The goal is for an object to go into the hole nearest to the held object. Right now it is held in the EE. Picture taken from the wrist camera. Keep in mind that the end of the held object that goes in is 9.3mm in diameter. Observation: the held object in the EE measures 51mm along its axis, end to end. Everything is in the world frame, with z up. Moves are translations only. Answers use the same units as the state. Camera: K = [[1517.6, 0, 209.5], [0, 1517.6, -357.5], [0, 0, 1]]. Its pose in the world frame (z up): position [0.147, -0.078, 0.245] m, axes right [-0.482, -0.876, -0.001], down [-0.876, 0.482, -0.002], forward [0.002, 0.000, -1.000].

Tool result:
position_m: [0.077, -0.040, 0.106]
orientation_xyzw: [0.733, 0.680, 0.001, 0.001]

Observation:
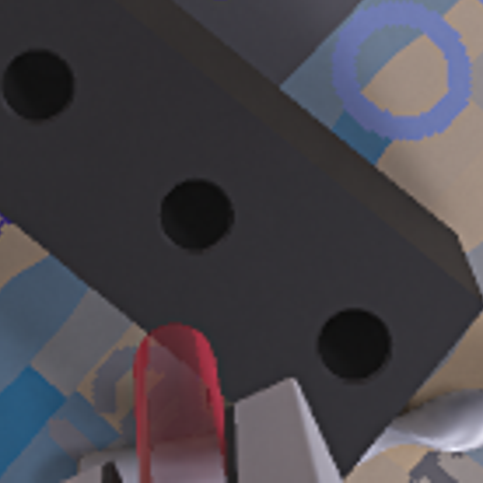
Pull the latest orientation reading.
[0.733, 0.680, 0.001, 0.001]
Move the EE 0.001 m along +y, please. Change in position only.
[0.000, 0.001, 0.000]
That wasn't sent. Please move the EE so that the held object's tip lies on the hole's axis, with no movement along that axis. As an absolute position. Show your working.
Now at [0.077, -0.040, 0.106]
Move by [0.000, -0.002, 0.000]
x: 0.077 + 0.000 = 0.077
y: -0.040 - 0.002 = -0.042
z: 0.106 + 0.000 = 0.106
Answer: [0.077, -0.042, 0.106]
